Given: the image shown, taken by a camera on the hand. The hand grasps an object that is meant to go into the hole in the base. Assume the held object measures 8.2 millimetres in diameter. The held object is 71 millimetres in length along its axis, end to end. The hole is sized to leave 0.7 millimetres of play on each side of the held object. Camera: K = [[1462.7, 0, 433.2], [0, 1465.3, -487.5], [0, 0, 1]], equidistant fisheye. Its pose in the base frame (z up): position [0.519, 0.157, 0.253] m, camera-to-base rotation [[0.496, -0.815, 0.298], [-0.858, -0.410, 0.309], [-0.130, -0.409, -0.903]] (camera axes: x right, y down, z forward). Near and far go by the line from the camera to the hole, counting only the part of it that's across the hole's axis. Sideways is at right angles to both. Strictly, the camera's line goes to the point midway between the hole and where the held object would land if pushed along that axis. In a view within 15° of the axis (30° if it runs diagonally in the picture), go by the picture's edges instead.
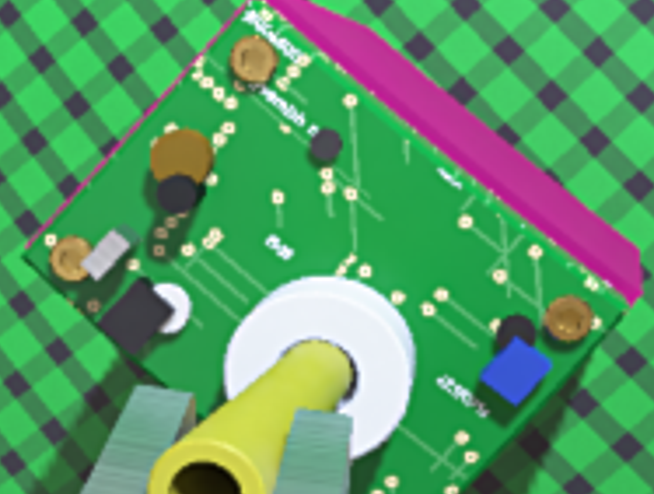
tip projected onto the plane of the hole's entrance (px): (317, 371)
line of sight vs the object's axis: 10°

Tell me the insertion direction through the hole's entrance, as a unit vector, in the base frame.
[0.02, 0.12, -0.99]
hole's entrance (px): (315, 379)
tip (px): (315, 374)
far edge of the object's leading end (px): (299, 403)

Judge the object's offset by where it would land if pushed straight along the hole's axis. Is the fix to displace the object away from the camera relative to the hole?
Yes
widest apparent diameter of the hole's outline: 82 px
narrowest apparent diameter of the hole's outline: 75 px
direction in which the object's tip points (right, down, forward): [0.03, 0.44, 0.90]
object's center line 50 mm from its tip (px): (251, 445)

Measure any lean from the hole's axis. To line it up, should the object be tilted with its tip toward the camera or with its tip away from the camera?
Tilt it 6° with its tip toward the camera.

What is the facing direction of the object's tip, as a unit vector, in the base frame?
[-0.08, 0.07, -0.99]
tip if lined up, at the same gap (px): (314, 383)
